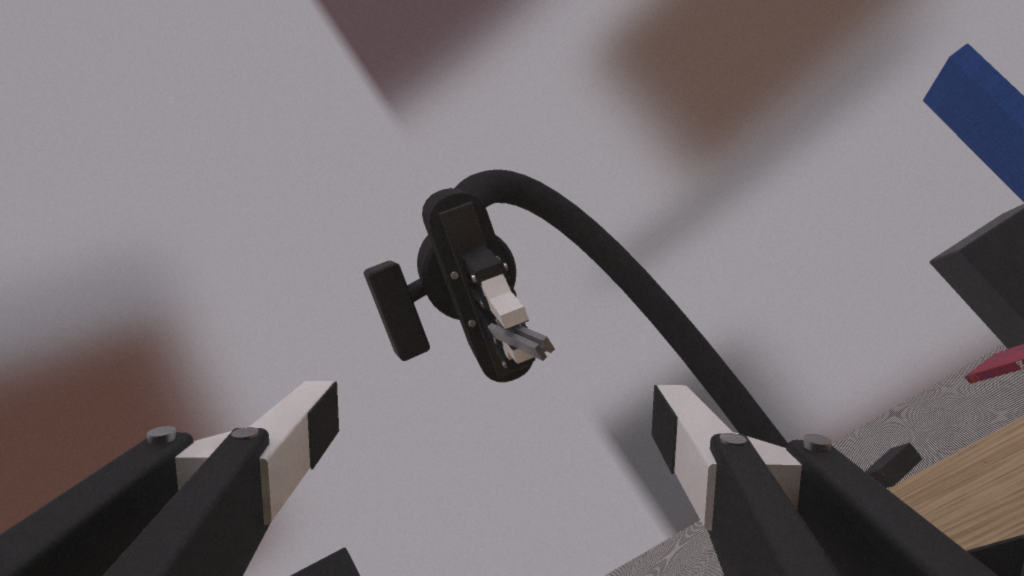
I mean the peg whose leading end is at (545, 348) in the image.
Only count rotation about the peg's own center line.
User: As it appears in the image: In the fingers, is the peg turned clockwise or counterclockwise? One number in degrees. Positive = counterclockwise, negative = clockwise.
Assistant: 16
